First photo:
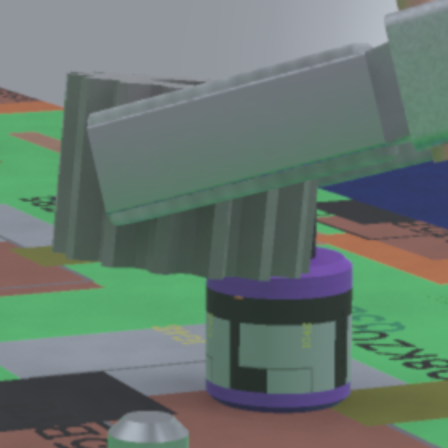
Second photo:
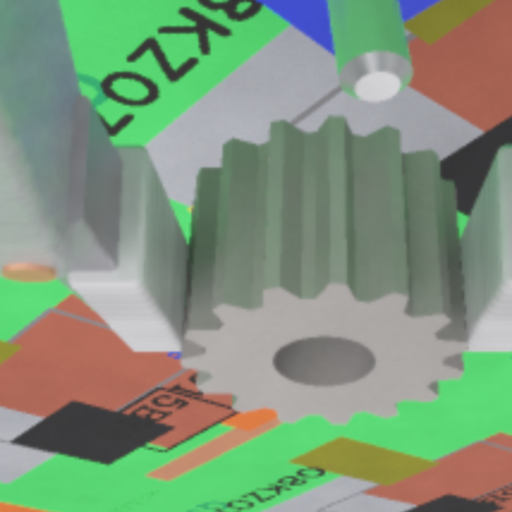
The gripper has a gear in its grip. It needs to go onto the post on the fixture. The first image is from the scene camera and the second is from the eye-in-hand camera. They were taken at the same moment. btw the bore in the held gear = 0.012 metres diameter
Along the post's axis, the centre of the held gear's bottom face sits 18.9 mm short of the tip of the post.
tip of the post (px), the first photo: [148, 417]
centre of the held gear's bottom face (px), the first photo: [179, 260]
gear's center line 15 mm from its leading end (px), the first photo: [190, 146]
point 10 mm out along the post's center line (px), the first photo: [148, 341]
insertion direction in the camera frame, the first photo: [0.02, 0.98, 0.19]
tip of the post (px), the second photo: [377, 87]
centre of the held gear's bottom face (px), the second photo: [324, 203]
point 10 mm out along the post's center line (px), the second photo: [387, 144]
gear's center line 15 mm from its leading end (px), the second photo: [324, 302]
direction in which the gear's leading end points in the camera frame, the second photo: [0.00, -0.86, 0.51]
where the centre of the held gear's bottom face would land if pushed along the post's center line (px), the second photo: [310, 90]
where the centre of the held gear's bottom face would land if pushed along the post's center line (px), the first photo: [179, 401]

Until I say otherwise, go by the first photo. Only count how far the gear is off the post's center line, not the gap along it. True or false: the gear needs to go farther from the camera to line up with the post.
False

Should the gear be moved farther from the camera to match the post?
No

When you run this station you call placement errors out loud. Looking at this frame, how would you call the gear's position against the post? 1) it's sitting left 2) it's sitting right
2

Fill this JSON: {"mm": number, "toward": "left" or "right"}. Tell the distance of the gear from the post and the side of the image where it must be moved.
{"mm": 4, "toward": "left"}

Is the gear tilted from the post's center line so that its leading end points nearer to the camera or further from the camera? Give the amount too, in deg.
4° nearer

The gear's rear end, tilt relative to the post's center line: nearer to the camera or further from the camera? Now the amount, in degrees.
4° further

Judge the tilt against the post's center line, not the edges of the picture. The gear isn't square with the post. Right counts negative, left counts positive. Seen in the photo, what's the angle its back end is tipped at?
-5°

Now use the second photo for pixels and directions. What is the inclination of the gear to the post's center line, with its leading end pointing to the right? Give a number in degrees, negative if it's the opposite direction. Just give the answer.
5

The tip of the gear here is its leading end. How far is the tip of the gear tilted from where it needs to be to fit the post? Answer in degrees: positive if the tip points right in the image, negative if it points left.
+5°
